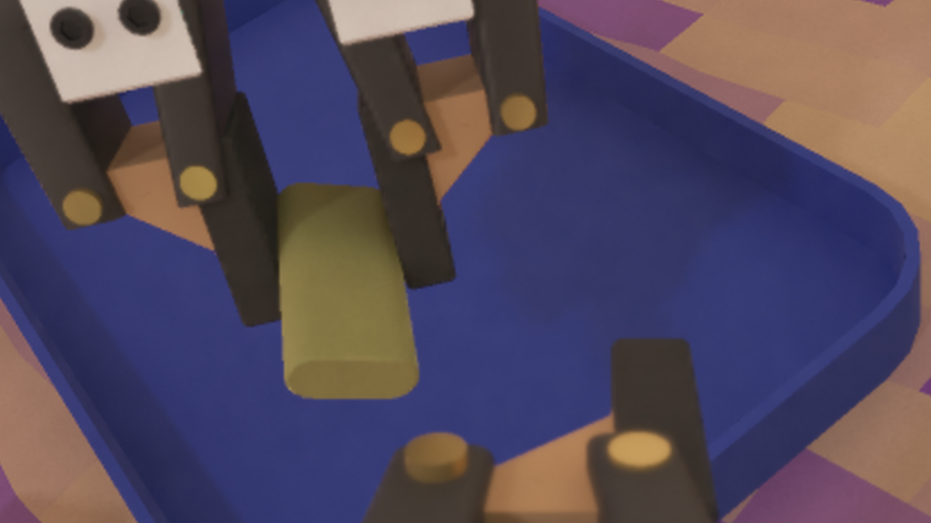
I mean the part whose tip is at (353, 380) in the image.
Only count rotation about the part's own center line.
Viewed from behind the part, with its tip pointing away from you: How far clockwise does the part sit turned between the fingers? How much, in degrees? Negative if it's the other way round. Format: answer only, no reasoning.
-20
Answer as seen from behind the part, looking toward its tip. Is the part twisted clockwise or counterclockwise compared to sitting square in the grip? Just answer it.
Counterclockwise
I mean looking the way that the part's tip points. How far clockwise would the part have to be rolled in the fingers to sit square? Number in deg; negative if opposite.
20
